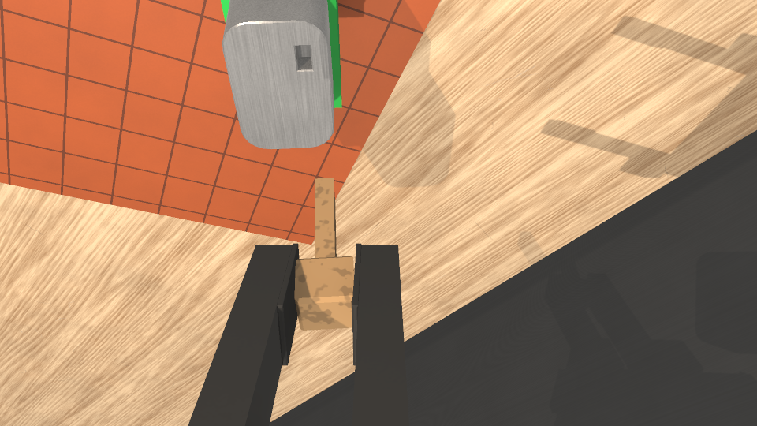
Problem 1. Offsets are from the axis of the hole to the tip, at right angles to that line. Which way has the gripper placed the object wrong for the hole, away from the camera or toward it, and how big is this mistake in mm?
Toward the camera, 1.8 mm.
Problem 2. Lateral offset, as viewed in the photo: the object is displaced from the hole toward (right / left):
Right
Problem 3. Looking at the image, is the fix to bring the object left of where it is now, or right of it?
The fix is to bring it left.
